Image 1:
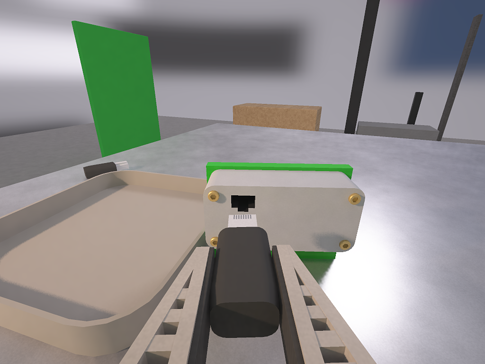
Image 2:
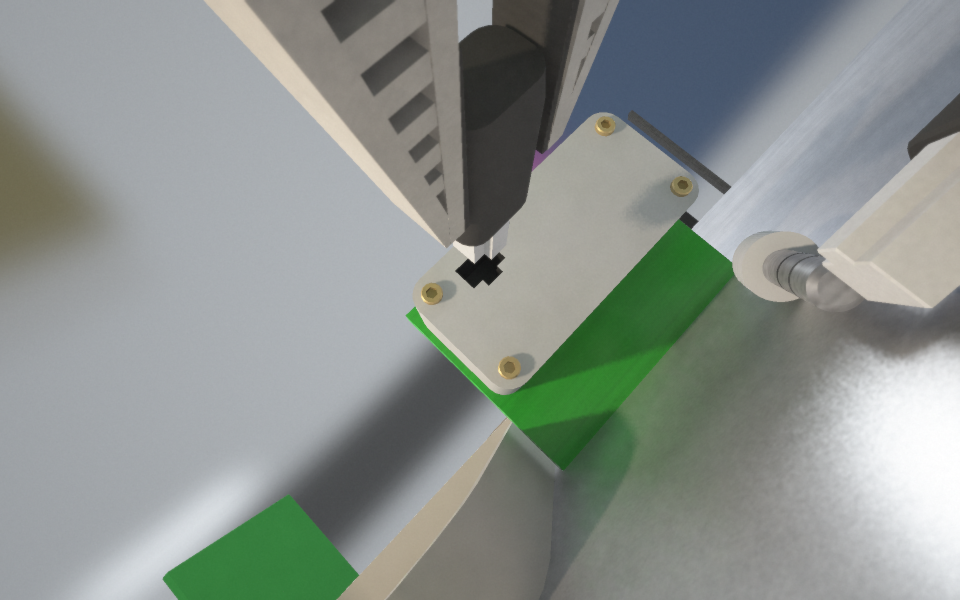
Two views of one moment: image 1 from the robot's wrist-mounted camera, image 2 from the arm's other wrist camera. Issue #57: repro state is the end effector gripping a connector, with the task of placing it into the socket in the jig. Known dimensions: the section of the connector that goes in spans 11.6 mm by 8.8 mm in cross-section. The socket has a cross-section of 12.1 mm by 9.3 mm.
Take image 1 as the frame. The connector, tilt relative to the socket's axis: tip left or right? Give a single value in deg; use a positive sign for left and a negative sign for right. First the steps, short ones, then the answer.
Tip at (242, 221)
30 mm back along its center line: (243, 268)
If it were straight, that would be at (239, 271)
The difference has a component of 3.5 px right
At about 3.12 px/mm, that's 3.5 / 3.12 = 1.1 mm
Its back end leans asin(1.1 / 30) = 2° that way, so its tip points left
Answer: 2

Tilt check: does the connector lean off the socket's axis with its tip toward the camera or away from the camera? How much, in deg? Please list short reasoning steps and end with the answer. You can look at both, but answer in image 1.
If it were straight, the connector would be seen about 32° from end-on
It's seen about 30° from end-on
Its back end leans 32 - 30 = 2° toward the camera, so its tip points away from the camera
Answer: 2° away

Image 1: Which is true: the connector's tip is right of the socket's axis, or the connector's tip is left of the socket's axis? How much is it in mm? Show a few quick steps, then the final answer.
Tip at (242, 221), socket at (243, 201)
Gap along the axis ≈ 18.1 mm
Pushed straight in, it lands at (243, 201)
Its miss has a component of 0.3 px right
Scale that way ≈ 1.97 px/mm
Offset = 0.3 / 1.97 = 0.2 mm
Answer: 0.2 mm right

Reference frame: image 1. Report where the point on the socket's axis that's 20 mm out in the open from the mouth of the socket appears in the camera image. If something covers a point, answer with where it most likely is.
(242, 223)

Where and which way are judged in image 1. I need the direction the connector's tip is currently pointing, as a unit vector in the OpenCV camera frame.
[-0.01, -0.35, 0.94]

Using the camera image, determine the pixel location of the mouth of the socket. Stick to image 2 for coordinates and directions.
(480, 264)

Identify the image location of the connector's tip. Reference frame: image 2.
(481, 237)

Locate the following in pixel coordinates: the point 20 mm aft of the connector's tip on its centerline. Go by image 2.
(481, 191)

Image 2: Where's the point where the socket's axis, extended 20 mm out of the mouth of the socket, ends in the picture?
(480, 234)

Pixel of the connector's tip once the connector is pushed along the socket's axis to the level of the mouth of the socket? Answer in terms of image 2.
(480, 263)
